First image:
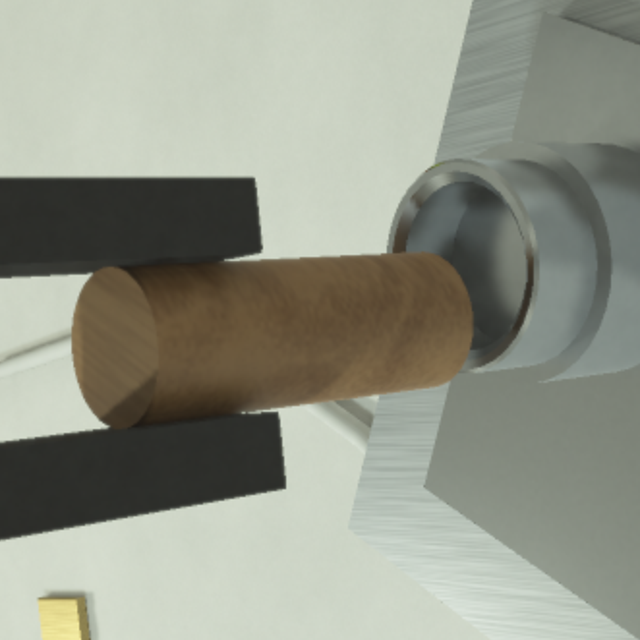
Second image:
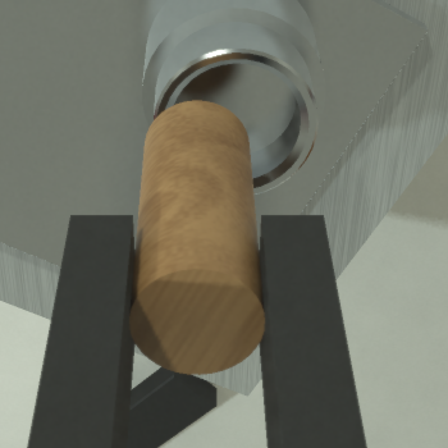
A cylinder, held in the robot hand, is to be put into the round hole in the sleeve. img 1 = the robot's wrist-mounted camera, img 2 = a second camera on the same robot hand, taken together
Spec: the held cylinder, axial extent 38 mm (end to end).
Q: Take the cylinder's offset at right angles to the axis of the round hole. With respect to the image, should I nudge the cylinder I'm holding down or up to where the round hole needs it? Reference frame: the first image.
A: up
